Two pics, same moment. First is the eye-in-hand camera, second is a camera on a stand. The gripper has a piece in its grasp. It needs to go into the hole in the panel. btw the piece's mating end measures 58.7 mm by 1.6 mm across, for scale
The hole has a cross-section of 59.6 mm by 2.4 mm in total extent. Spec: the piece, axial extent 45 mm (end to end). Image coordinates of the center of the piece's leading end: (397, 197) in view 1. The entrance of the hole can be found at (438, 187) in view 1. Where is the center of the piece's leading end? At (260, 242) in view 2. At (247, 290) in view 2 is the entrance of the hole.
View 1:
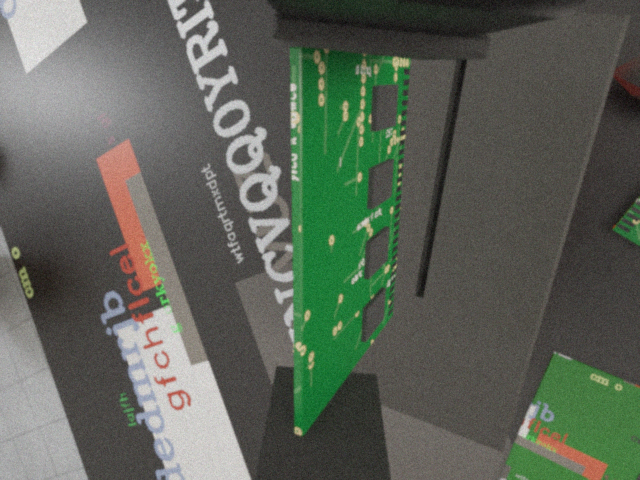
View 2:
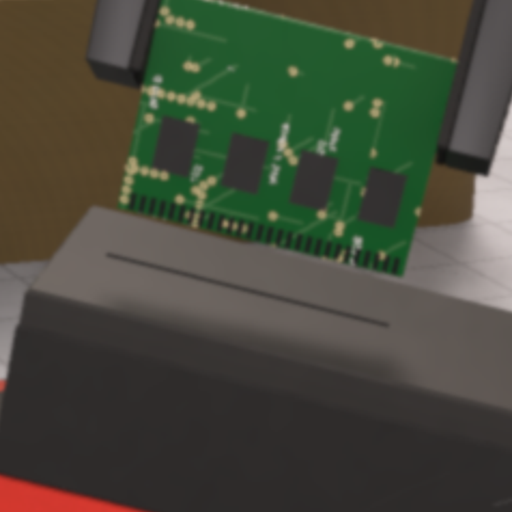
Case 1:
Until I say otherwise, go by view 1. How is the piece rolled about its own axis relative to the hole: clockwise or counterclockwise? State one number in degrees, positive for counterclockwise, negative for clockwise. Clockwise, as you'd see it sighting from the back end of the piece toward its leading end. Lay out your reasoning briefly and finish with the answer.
Across its leading end, its midline runs from (390, 310) to (406, 62)
Matched to the hole, that would run from (381, 308) to (417, 63)
So it's rolled about 4° counterclockwise
=> +4
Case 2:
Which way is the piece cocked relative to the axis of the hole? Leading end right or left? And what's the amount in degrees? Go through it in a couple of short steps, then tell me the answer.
Leading end at (397, 197)
30 mm back along its center line: (342, 237)
If it were straight, that would be at (342, 234)
The difference has a component of 0.9 px left
At about 5.44 px/mm, that's 0.9 / 5.44 = 0.2 mm
Its back end leans asin(0.2 / 30) = 0° that way
=> 0°
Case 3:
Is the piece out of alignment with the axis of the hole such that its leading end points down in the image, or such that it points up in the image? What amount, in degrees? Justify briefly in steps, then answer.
Leading end at (397, 197)
30 mm back along its center line: (342, 237)
If it were straight, that would be at (342, 234)
The difference has a component of 3.1 px down in the image
At about 5.61 px/mm, that's 3.1 / 5.61 = 0.6 mm
Its back end leans asin(0.6 / 30) = 1° that way, so its leading end points up in the image
=> Up, 1°
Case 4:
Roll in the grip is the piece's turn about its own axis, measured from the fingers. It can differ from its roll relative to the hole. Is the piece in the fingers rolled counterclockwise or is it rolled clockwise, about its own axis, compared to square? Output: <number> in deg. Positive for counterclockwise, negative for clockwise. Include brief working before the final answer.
Across its leading end, its midline runs from (390, 310) to (406, 62)
Square in the fingers, that would run from (381, 308) to (417, 63)
So it's rolled about 4° counterclockwise
=> +4
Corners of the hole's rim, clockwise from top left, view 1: (456, 56), (468, 57), (423, 298), (414, 295)
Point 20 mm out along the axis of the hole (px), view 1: (415, 206)
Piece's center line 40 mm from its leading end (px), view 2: (305, 51)
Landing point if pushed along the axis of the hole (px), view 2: (248, 300)
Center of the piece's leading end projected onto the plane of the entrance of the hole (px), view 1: (413, 187)
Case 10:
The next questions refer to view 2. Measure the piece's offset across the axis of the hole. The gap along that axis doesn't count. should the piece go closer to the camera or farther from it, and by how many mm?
farther from the camera, 6.2 mm
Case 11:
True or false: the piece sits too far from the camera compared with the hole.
False
